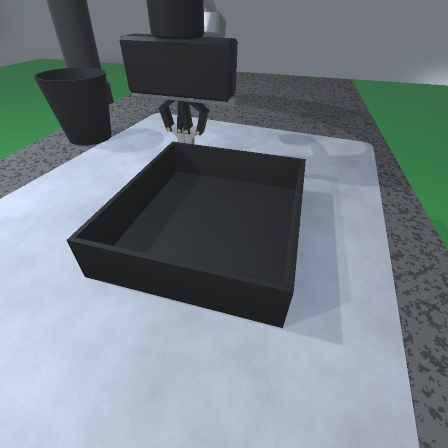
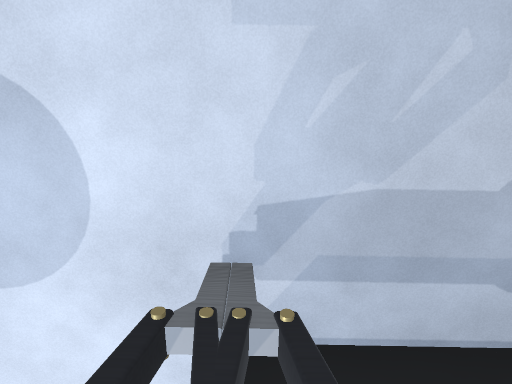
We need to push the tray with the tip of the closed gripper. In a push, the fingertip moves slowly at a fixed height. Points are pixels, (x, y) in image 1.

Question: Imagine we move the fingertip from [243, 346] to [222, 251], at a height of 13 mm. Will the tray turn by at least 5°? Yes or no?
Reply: No
